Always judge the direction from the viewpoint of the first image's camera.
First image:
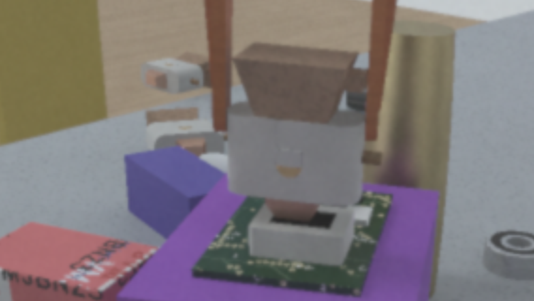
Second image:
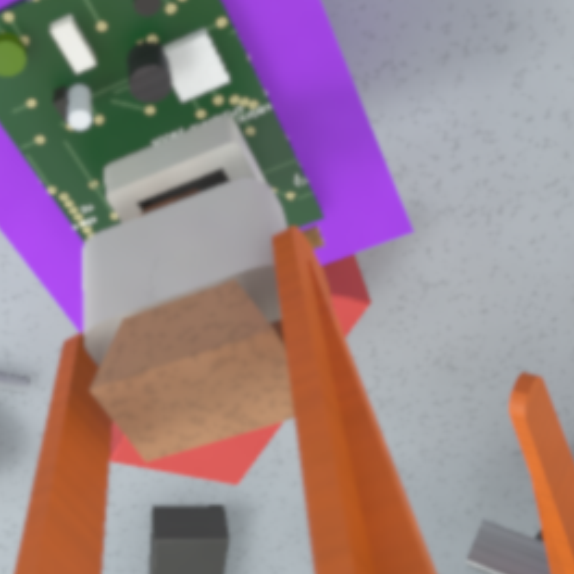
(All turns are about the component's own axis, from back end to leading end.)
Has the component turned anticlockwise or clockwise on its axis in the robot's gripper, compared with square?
Clockwise

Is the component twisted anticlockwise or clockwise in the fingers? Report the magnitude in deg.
9° clockwise
